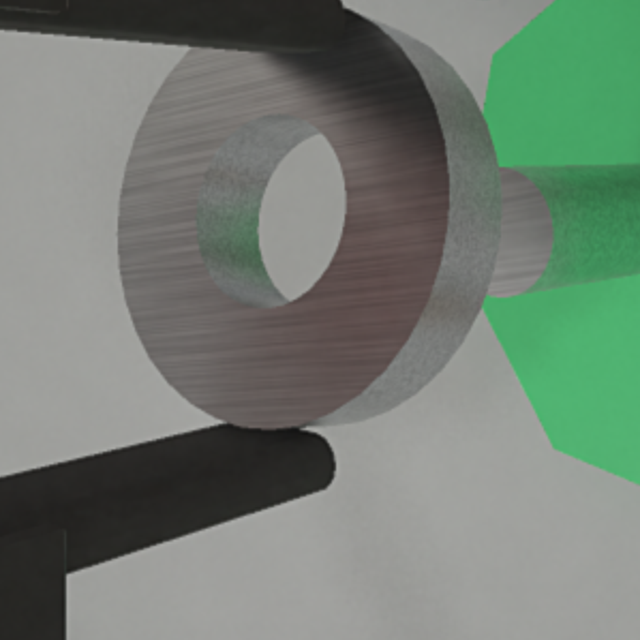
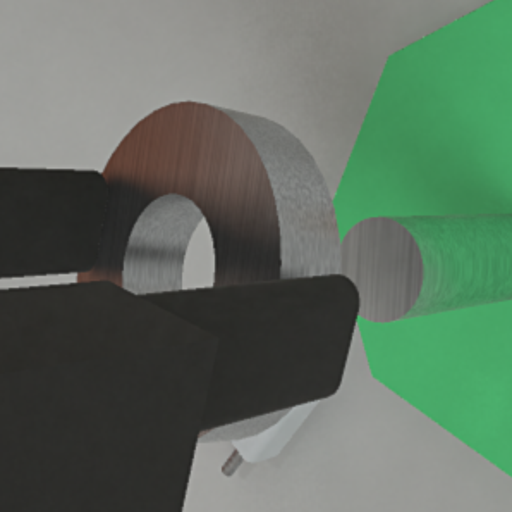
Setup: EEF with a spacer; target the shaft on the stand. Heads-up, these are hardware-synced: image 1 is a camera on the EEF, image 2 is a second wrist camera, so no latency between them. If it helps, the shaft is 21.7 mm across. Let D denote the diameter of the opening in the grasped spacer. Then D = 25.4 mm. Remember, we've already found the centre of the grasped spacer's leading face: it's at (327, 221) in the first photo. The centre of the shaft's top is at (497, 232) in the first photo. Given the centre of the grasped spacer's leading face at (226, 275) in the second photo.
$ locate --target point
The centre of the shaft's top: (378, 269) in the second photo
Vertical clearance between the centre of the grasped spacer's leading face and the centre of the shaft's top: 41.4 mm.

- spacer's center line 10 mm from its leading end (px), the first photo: (280, 212)
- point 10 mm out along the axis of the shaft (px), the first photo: (461, 235)
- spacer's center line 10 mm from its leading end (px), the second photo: (179, 272)
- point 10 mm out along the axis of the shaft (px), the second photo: (349, 272)
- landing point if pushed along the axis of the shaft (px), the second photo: (363, 263)
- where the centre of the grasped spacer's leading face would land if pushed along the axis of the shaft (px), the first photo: (499, 209)

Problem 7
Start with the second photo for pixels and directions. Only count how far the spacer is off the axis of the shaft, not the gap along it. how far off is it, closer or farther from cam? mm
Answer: farther, 3.5 mm

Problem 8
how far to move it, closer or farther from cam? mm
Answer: closer, 3.5 mm

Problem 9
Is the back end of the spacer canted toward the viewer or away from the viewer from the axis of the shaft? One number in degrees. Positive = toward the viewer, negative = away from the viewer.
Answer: -7

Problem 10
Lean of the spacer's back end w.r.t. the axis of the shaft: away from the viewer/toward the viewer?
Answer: away
